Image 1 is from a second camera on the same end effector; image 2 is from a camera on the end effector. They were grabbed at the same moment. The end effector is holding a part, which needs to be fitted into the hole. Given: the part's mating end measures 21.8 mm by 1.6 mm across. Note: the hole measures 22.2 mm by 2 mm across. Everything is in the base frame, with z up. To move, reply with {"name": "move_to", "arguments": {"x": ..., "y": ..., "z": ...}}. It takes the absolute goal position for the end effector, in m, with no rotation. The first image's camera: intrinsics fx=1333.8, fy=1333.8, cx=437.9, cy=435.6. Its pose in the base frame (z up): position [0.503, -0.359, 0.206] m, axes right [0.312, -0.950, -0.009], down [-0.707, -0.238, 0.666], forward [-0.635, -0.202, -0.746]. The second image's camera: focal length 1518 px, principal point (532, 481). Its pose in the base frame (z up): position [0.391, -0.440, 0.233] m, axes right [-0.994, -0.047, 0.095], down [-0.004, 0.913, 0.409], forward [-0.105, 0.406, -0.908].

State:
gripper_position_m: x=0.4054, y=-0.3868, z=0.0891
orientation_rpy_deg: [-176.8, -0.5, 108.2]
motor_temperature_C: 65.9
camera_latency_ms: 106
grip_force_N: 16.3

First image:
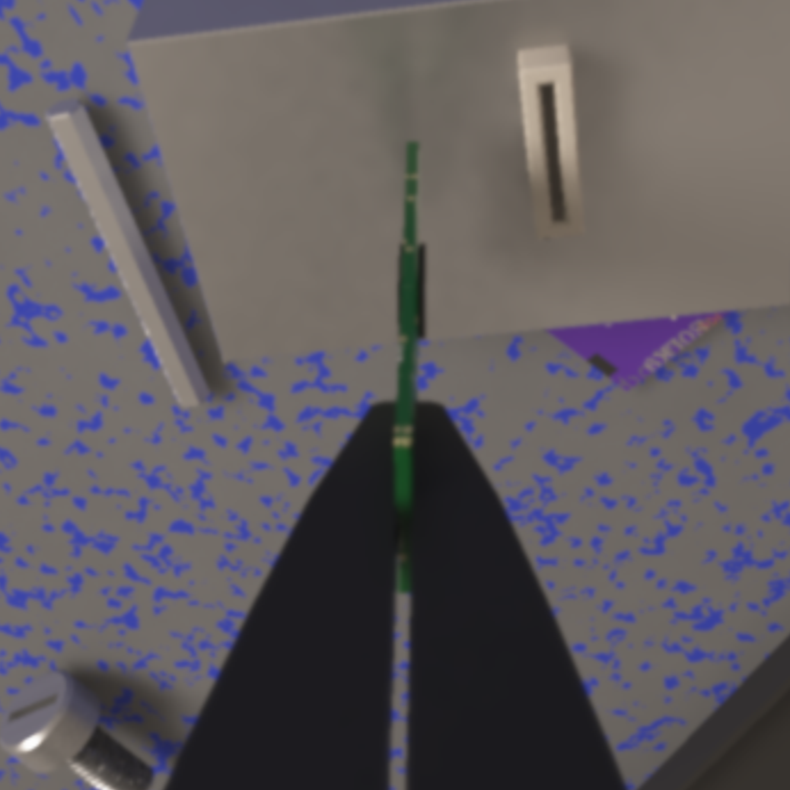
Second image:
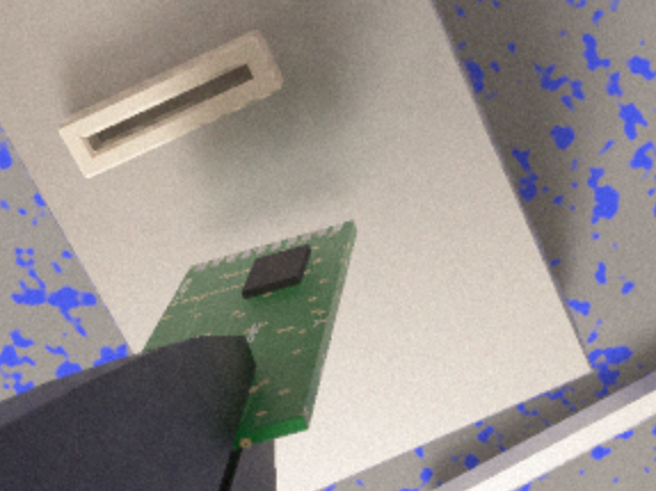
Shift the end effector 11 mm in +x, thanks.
{"name": "move_to", "arguments": {"x": 0.4164, "y": -0.3868, "z": 0.0891}}

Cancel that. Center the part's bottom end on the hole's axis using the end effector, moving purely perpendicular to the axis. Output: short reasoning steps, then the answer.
Now at x=0.4054, y=-0.3868, z=0.0891
Move by x=0.0127, y=-0.0166, z=0.0000
x: 0.4054 + 0.0127 = 0.4181
y: -0.3868 - 0.0166 = -0.4034
z: 0.0891 + 0.0000 = 0.0891
Answer: {"name": "move_to", "arguments": {"x": 0.4181, "y": -0.4034, "z": 0.0891}}
